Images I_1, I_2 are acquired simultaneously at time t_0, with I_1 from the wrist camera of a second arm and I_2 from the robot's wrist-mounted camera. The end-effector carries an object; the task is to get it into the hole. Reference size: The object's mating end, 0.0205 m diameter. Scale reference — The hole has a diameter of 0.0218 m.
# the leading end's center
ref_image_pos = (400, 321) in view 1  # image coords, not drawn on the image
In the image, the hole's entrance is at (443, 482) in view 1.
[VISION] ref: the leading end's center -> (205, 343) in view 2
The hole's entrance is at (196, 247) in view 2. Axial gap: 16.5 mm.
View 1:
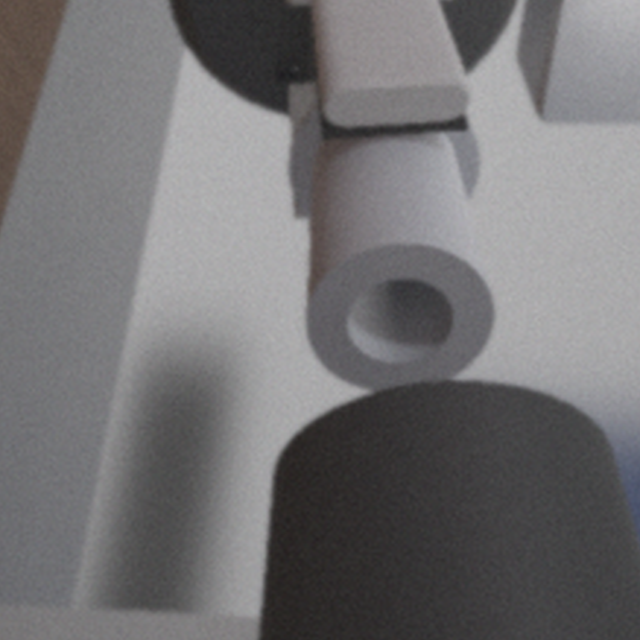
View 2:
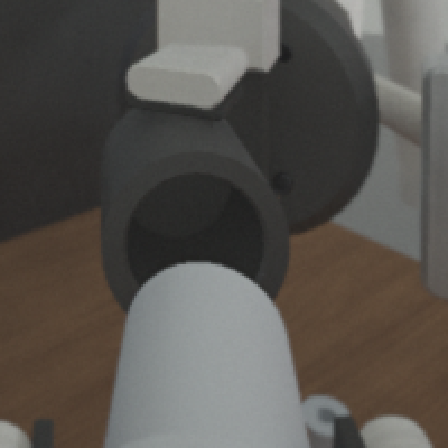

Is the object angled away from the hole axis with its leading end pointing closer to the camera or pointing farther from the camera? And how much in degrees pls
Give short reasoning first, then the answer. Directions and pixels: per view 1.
Leading end at (400, 321)
20 mm back along its center line: (388, 203)
If it were straight, that would be at (392, 182)
The difference has a component of 18.9 px farther from the camera
At about 5.45 px/mm, that's 18.9 / 5.45 = 3.5 mm
Its rear end leans asin(3.5 / 20) = 10° that way, so its leading end points closer to the camera
=> 10° closer

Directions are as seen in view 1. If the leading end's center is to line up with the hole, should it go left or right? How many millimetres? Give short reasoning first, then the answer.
Leading end at (400, 321), hole at (443, 482)
Gap along the axis ≈ 16.5 mm
Pushed straight in, it lands at (411, 492)
Its miss has a component of 32.9 px left
Scale that way ≈ 11.4 px/mm
Offset = 32.9 / 11.4 = 2.9 mm
=> 2.9 mm right

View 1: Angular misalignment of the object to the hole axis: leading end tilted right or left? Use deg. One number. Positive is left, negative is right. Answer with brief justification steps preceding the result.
Leading end at (400, 321)
20 mm back along its center line: (388, 203)
If it were straight, that would be at (392, 182)
The difference has a component of 5.8 px left
At about 7.55 px/mm, that's 5.8 / 7.55 = 0.8 mm
Its rear end leans asin(0.8 / 20) = 2° that way, so its leading end points right
=> -2

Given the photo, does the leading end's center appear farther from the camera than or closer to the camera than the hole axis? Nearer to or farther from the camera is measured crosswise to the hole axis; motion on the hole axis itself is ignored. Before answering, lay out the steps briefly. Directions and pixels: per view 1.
View 1: leading end at (400, 321), hole at (443, 482)
View 2: leading end at (205, 343), hole at (196, 247)
Let g be the gap along the axis, d the offset away from view 1's camera, and s the offset to the right in view 1
s ≈ -2.9 mm
In view 1 it looks 14.3 mm out along the axis: 0.9 g - 0.43 d - 0.01 s = 14.3
In view 2 it looks -2.4 mm across the axis (right is positive): -0.92 d + 0.4 s = -2.4
Solving: g = 16.5 mm, d = 1.3 mm
=> Farther

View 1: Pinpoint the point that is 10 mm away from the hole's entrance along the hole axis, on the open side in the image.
(432, 370)

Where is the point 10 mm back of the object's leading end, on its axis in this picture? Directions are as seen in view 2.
(206, 411)

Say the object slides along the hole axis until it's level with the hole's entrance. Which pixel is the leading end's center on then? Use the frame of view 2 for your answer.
(185, 265)
